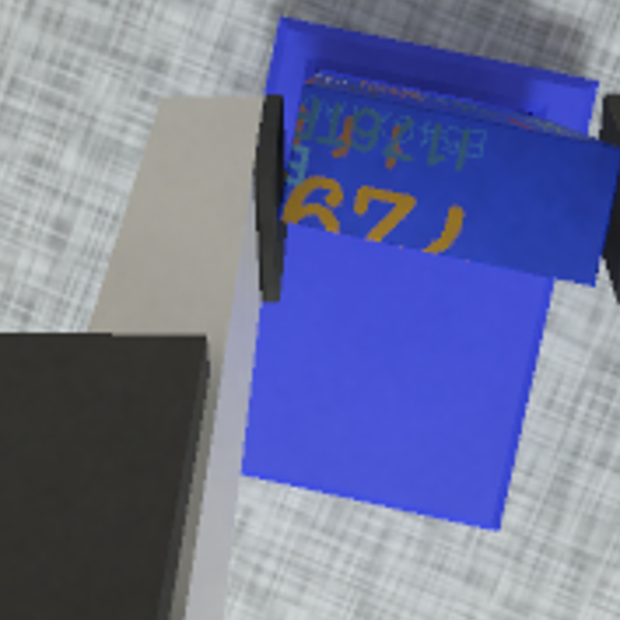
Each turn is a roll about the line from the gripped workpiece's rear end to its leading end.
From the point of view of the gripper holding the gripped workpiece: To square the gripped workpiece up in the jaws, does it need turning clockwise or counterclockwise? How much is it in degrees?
12° counterclockwise

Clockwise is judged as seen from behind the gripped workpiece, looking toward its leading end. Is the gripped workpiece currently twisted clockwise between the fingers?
yes

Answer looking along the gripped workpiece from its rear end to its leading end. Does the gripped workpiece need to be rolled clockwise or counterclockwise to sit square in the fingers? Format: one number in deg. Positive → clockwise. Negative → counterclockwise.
-12

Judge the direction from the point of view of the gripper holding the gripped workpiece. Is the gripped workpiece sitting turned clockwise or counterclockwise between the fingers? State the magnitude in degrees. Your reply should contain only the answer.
12° clockwise
